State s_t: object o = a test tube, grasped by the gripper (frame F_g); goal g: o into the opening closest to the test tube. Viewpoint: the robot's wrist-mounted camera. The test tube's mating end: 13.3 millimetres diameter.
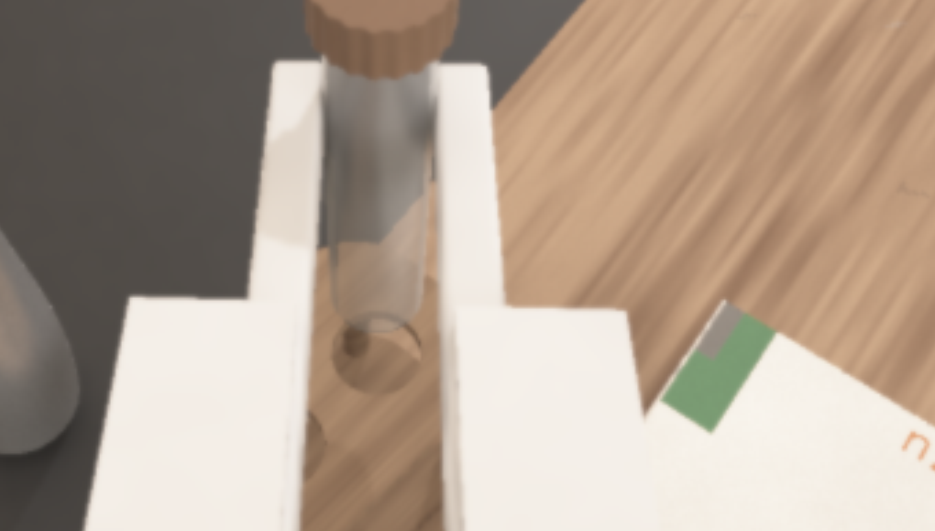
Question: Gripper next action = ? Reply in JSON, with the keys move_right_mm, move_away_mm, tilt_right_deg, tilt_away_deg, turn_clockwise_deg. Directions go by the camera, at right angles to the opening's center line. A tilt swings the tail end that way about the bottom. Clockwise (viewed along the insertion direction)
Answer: {"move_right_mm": 0.2, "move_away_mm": 0.0, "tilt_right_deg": 0, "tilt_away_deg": 0, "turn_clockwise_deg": 0}
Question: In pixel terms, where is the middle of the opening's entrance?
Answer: (376, 352)
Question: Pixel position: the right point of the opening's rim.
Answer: (421, 353)
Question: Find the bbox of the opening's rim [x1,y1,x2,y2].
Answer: [331, 311, 421, 394]
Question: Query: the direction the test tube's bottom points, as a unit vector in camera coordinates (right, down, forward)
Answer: [0.03, 0.59, 0.80]
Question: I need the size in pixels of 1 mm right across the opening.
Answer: 6.6
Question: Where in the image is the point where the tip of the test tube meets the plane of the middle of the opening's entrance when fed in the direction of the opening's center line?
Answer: (375, 352)
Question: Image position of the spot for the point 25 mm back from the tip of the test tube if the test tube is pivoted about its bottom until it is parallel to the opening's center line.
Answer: (377, 205)
